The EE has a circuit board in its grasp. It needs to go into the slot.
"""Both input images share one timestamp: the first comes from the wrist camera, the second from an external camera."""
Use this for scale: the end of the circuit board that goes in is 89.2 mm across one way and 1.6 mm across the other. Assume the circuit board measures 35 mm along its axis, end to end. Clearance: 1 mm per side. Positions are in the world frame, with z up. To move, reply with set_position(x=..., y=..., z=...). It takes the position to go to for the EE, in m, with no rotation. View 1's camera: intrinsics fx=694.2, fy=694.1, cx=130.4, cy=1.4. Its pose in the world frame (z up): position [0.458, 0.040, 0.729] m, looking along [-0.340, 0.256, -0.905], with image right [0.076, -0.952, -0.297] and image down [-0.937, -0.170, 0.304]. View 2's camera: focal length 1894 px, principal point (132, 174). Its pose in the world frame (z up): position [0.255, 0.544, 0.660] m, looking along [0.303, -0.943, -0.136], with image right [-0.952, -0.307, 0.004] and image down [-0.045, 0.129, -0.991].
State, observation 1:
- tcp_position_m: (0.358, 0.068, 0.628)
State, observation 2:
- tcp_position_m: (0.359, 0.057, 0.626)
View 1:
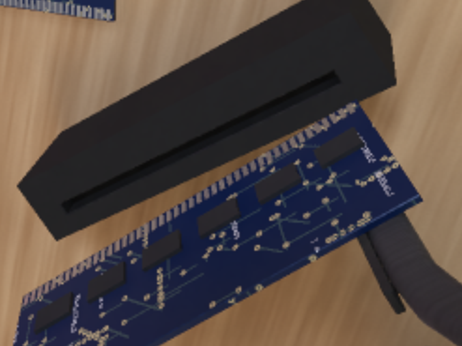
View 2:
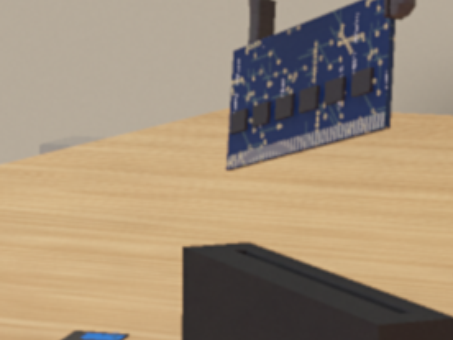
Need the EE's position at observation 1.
(0.358, 0.068, 0.628)
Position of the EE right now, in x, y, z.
(0.359, 0.057, 0.626)
